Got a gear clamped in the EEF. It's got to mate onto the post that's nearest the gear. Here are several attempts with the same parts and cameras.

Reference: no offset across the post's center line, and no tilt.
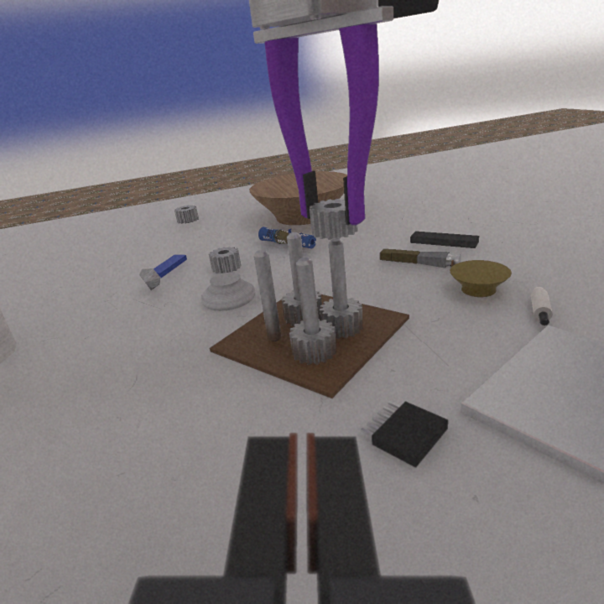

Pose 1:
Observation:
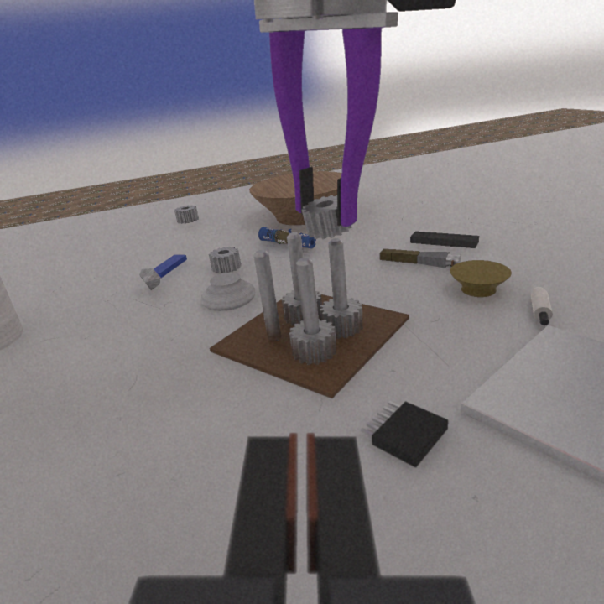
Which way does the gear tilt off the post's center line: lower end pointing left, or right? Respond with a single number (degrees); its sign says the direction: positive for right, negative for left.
7
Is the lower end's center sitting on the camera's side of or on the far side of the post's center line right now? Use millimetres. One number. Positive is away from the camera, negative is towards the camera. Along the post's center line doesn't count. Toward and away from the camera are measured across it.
0.7
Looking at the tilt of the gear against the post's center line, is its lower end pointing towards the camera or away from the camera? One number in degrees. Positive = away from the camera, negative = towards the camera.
3
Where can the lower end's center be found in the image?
(330, 229)
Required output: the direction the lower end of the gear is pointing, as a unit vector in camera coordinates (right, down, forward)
[0.23, 0.84, 0.50]

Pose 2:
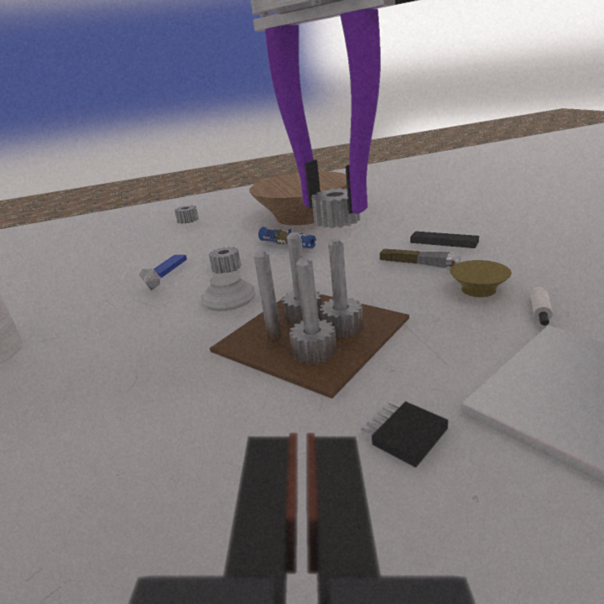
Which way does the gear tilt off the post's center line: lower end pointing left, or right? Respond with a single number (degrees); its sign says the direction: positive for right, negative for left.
0
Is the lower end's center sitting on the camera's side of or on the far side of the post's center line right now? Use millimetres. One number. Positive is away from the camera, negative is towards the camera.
2.6
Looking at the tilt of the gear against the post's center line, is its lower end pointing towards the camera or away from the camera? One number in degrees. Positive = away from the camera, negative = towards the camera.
0
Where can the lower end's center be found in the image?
(337, 220)
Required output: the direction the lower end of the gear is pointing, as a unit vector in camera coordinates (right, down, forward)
[0.11, 0.88, 0.46]

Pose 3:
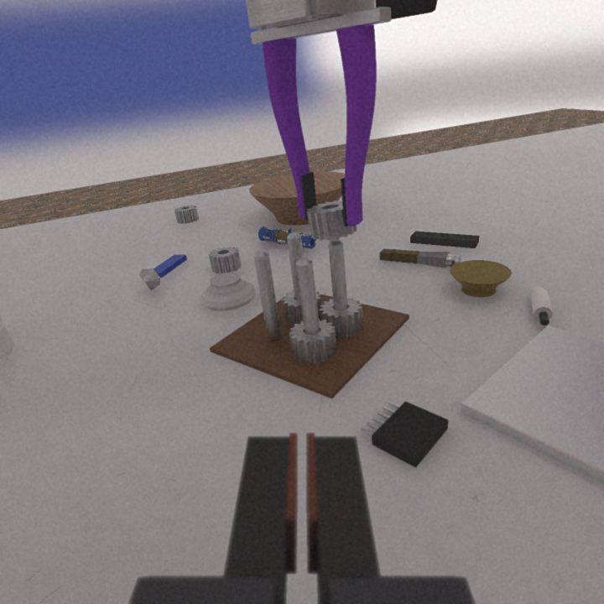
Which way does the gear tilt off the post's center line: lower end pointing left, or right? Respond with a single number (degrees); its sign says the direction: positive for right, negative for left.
4
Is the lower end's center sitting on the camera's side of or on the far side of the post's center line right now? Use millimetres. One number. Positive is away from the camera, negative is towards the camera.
-1.9
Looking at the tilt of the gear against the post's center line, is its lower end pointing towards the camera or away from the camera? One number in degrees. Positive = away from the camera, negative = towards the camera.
-3
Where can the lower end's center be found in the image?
(334, 233)
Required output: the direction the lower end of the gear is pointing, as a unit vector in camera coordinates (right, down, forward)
[0.18, 0.90, 0.40]

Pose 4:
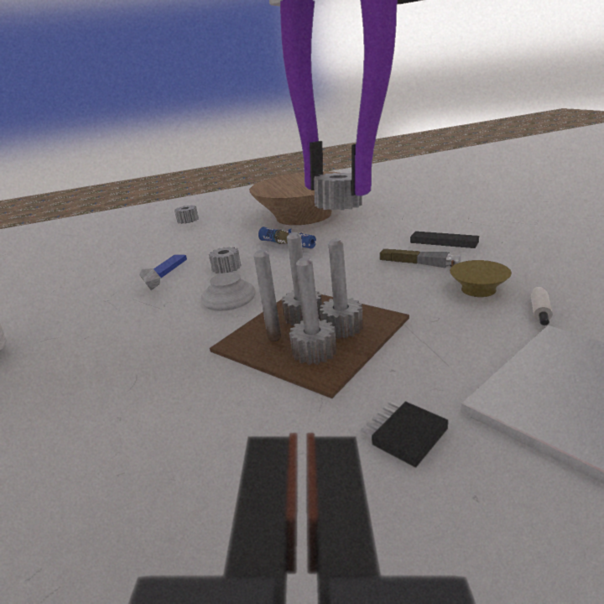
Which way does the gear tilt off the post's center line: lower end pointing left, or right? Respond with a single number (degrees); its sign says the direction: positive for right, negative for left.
-4
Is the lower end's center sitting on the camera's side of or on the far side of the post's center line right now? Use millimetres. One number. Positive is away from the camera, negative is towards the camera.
-0.3
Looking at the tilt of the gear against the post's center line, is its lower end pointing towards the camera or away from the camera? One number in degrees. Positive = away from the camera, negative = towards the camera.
-3
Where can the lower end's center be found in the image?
(338, 204)
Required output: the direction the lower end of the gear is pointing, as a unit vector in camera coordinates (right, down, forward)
[0.04, 0.91, 0.42]

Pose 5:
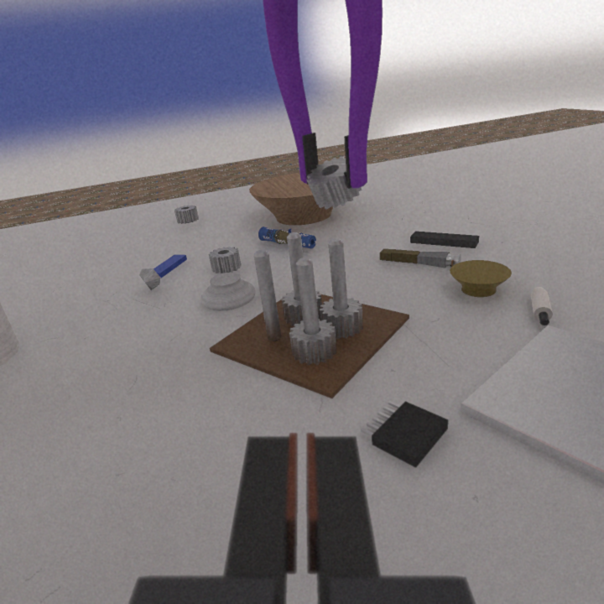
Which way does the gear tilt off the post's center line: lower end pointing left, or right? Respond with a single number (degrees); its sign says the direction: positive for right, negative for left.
15
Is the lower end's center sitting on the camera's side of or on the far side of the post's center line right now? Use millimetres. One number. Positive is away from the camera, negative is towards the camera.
-2.2
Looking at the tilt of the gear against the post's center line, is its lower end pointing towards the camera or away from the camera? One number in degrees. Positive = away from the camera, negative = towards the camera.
14
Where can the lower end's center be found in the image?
(339, 194)
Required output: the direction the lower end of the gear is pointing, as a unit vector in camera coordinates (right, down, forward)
[0.37, 0.70, 0.62]

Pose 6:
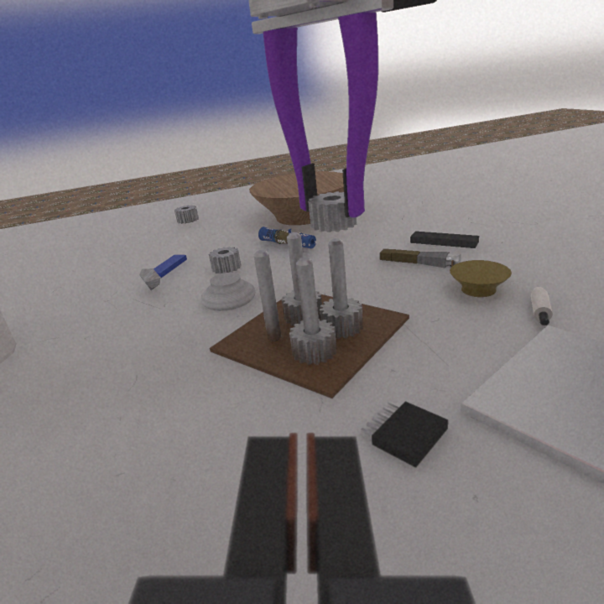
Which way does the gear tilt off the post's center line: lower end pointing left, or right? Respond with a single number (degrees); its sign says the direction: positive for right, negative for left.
0
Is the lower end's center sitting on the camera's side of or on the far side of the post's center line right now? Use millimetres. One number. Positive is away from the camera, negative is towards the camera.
-0.3
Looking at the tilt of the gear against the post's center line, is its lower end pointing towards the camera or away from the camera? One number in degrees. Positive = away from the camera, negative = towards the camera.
0
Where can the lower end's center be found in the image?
(334, 224)
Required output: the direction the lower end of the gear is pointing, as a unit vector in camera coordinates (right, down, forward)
[0.11, 0.88, 0.46]

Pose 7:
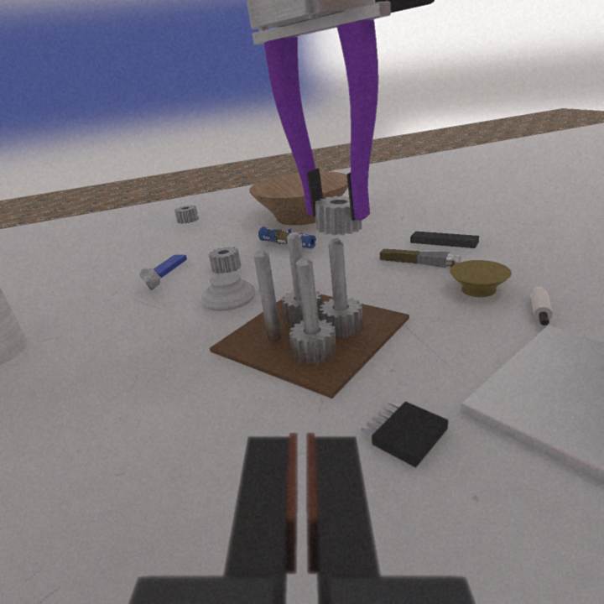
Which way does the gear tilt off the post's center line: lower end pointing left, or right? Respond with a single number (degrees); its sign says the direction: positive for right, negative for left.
-3
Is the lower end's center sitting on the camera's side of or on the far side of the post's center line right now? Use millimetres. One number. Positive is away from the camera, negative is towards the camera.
3.4
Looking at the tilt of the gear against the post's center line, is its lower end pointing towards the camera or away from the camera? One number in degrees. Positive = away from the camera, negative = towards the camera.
0
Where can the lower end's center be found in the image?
(339, 227)
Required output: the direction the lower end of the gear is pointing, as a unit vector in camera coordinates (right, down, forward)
[0.05, 0.89, 0.46]
